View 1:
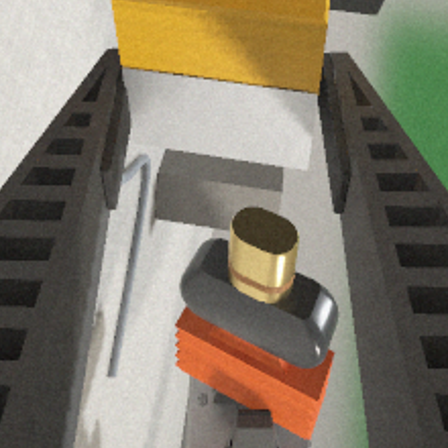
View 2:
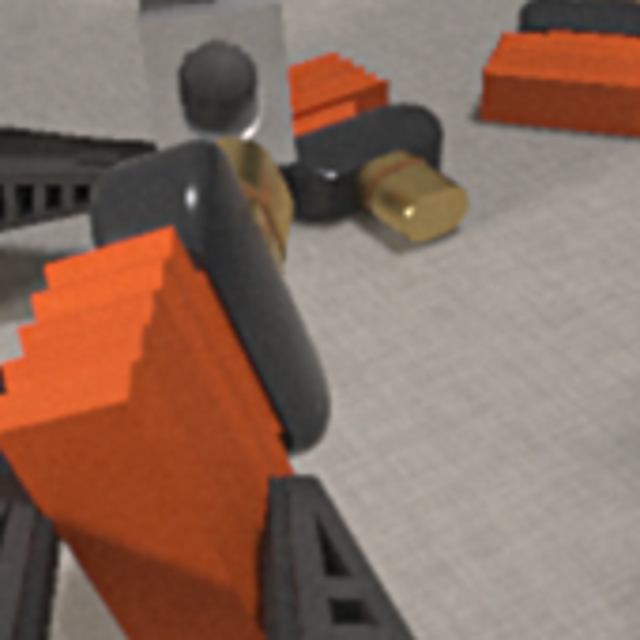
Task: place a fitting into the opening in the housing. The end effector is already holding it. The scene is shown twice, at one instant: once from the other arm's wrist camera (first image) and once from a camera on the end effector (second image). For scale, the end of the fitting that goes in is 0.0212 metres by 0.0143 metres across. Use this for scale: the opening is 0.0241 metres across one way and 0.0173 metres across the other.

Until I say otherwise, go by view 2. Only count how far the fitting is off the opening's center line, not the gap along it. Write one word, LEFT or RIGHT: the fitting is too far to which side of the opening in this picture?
RIGHT

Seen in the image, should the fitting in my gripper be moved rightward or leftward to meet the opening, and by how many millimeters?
Leftward, 3.9 mm
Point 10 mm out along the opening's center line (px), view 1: (231, 127)
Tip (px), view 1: (264, 229)
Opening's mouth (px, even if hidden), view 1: (231, 100)
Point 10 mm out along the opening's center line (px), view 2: (219, 113)
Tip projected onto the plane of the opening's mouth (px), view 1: (274, 91)
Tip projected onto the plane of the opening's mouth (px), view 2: (234, 51)
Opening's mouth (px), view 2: (219, 94)
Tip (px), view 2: (244, 188)
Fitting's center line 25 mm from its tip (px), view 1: (259, 280)
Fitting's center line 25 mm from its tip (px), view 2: (226, 268)

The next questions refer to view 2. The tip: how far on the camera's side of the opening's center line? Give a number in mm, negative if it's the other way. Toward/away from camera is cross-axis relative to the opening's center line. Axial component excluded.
9.8

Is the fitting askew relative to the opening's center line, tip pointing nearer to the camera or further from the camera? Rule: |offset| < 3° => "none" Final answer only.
none

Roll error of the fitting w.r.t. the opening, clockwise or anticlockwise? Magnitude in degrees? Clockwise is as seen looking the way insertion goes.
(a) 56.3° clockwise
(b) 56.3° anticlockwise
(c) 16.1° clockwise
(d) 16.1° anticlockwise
d

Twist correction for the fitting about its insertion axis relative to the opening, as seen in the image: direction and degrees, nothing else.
clockwise 16.1°

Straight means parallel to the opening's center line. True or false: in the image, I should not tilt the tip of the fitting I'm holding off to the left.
False

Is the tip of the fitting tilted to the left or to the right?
The tip is tilted to the right.

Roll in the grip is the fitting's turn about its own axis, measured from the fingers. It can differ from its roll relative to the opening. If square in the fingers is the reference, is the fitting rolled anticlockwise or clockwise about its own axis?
Anticlockwise
